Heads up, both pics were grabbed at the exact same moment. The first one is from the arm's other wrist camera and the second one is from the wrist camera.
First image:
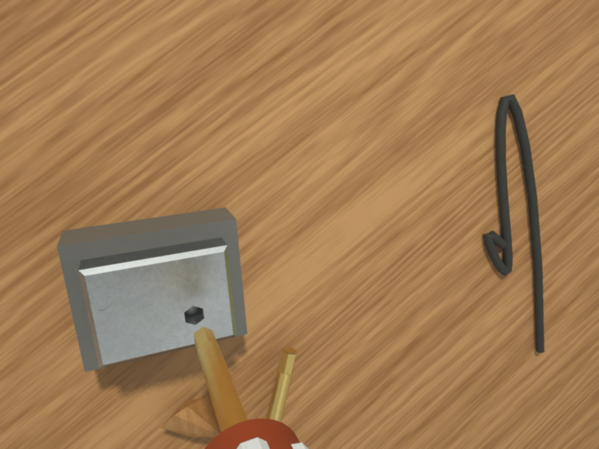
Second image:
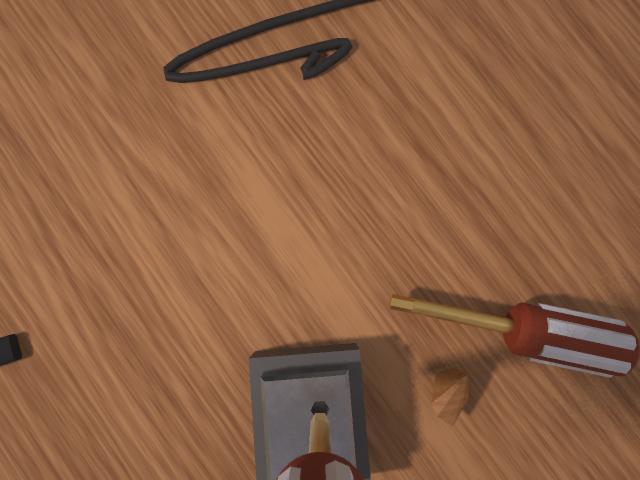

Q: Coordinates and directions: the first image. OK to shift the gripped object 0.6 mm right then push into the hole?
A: Not yet. That move goes the wrong way. Turn the gripped object 4.5 deg counterclockwise, as seen from its tail end. Shift the gripped object 0.6 mm left. Then slide it straight in.
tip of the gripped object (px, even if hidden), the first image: (203, 335)
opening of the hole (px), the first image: (194, 315)
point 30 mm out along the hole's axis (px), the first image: (209, 359)
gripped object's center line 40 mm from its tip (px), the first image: (229, 411)
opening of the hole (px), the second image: (320, 409)
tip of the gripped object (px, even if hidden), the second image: (319, 420)
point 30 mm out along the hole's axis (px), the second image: (320, 437)
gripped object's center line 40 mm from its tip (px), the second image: (319, 468)
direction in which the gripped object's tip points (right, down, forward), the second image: [0.00, 0.08, 1.00]
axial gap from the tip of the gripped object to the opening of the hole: 15.3 mm
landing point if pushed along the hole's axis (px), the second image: (319, 408)
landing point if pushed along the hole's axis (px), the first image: (195, 315)
